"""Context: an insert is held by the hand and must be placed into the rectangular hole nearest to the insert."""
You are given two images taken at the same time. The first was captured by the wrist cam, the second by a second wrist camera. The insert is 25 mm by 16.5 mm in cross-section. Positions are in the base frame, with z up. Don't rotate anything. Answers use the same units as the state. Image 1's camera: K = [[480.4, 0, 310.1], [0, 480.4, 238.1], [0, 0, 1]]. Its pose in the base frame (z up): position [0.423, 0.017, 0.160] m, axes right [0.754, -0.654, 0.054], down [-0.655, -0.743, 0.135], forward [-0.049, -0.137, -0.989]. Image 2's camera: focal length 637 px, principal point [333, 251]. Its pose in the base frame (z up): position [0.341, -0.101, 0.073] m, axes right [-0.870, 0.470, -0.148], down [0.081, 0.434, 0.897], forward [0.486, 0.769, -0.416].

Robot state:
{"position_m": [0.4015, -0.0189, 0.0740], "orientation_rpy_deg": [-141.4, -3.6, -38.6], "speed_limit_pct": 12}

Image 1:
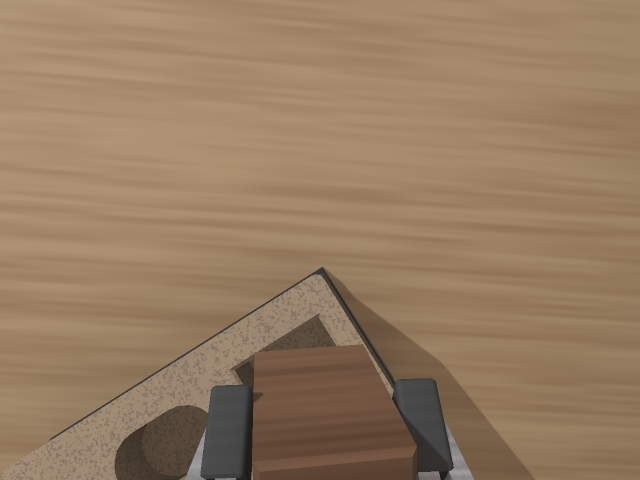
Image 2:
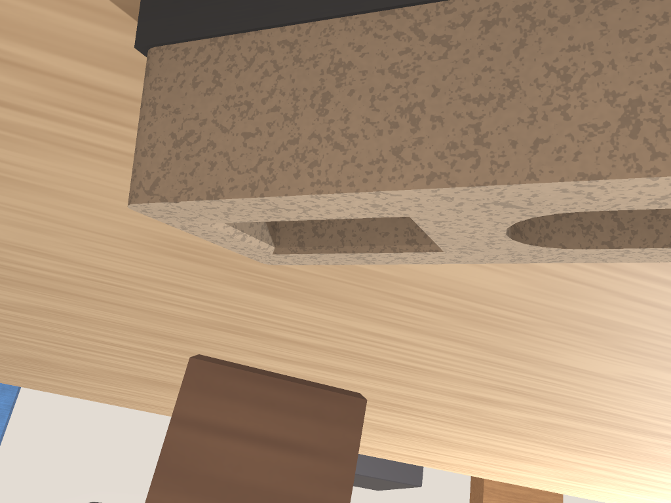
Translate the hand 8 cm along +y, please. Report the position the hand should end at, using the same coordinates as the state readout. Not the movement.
[0.4015, 0.0611, 0.0740]

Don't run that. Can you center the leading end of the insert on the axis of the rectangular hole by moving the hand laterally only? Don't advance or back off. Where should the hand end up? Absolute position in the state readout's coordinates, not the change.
[0.3944, -0.0177, 0.0740]
